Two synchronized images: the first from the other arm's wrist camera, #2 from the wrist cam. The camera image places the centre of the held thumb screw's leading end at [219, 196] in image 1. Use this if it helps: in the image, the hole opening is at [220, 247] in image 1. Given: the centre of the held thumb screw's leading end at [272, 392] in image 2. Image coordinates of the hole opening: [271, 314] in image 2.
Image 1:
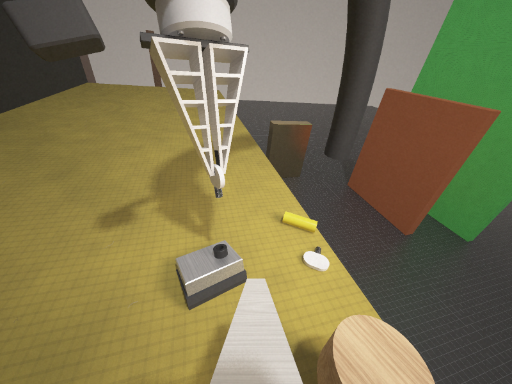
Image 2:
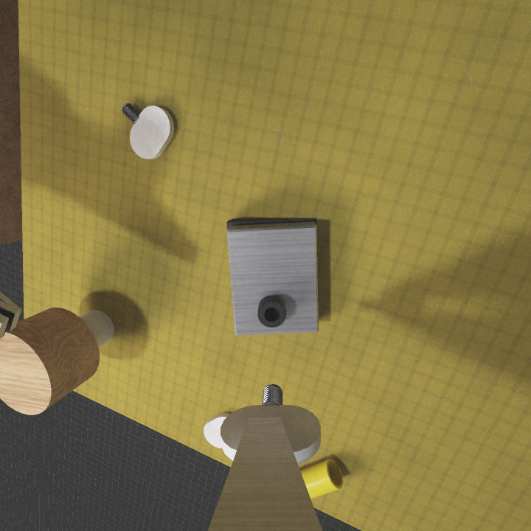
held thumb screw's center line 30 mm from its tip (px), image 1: [215, 169]
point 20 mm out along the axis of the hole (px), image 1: [217, 232]
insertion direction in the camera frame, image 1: [0.07, 0.94, 0.32]
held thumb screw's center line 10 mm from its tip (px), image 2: [272, 408]
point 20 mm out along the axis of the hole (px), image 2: [271, 330]
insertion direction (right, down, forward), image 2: [0.02, -0.26, 0.96]
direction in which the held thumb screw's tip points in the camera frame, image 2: [0.05, -0.25, 0.97]
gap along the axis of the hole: 60.4 mm
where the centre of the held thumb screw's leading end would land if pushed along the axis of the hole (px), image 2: [272, 327]
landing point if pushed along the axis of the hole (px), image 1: [225, 245]
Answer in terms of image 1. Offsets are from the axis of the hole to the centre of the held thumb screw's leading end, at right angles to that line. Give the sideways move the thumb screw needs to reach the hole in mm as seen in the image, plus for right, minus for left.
-7.1 mm
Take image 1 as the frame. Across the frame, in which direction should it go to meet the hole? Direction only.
left
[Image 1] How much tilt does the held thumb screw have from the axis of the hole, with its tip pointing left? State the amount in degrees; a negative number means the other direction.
0
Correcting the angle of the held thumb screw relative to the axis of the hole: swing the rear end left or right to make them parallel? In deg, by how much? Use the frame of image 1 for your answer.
0°
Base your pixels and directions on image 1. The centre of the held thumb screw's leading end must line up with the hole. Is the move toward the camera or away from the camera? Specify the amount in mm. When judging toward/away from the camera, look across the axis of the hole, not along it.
toward, 2.4 mm
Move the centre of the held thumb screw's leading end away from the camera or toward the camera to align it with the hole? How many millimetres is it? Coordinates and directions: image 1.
toward, 2.4 mm
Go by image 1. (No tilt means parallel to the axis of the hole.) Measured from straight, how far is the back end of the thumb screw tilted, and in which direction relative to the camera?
2°, toward the camera
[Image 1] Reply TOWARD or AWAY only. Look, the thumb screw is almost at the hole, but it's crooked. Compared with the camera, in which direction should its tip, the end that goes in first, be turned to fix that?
TOWARD
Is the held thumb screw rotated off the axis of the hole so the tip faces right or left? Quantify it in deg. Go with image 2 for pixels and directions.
right, 2°
